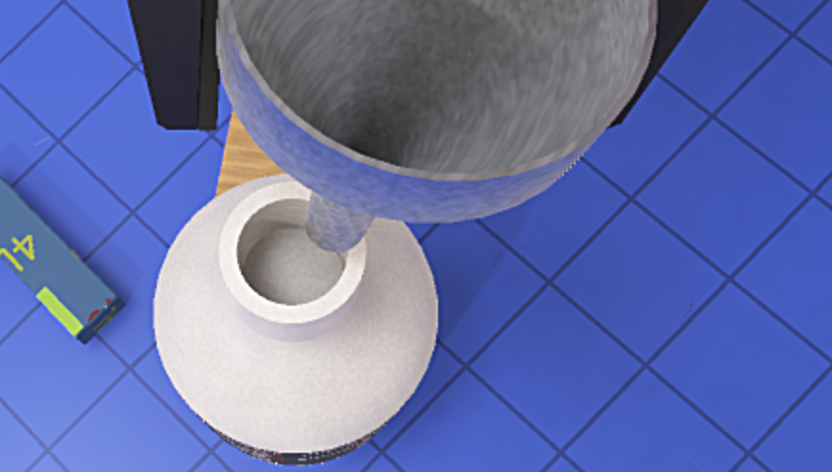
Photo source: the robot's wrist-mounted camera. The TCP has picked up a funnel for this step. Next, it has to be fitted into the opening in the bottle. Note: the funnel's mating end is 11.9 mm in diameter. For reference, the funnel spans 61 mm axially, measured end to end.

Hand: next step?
Swing the funnel's top 7.2° left and 7.1° toward the camera, pivoting on its lower end. Shift the funnel 7 mm left. Then guide it straight in.
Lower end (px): x=334, y=224
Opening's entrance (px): x=291, y=251
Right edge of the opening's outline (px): x=347, y=253
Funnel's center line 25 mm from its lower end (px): x=366, y=152
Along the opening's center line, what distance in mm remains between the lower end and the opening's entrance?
Hard to tell from nearly end-on: roughly 3 to 21 mm. A look from the side would settle it.
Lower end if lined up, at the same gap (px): x=291, y=236
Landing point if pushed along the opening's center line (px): x=332, y=240
